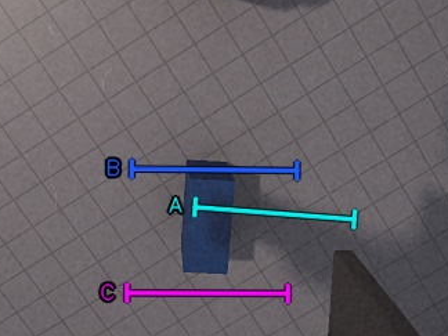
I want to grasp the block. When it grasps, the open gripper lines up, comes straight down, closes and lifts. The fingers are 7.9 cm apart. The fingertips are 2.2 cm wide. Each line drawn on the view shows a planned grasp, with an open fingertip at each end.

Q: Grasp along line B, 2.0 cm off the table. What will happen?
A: It's held firmly, and lifts cleanly.
